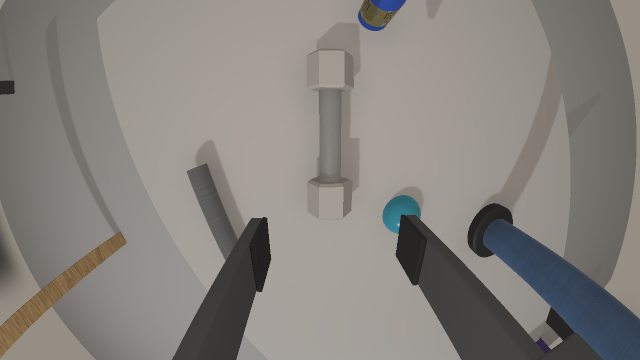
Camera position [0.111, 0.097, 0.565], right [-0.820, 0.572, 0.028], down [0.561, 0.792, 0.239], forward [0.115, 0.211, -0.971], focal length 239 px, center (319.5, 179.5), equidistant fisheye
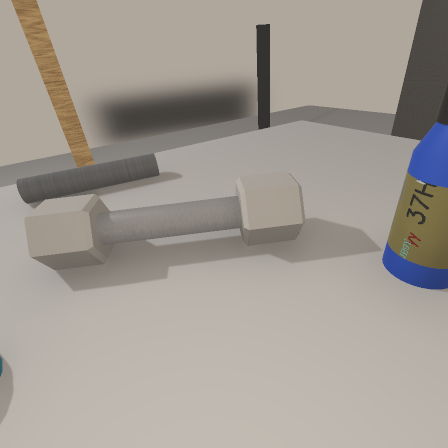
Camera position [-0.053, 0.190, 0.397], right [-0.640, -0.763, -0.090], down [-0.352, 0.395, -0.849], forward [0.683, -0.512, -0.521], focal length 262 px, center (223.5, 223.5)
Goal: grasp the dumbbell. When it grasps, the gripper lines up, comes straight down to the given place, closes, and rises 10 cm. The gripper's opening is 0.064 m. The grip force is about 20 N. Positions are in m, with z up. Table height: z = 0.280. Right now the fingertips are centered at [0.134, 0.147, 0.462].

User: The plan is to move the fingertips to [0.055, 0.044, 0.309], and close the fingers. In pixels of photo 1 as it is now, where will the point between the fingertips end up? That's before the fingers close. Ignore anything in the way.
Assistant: [328, 53]

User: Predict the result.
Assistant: It slips out of the fingers as they lift.

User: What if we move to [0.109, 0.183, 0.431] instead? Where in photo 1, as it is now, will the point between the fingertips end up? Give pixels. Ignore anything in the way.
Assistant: [392, 233]

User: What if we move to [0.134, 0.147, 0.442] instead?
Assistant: [331, 222]

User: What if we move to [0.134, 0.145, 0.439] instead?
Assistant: [329, 217]

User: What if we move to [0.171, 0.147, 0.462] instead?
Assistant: [276, 273]
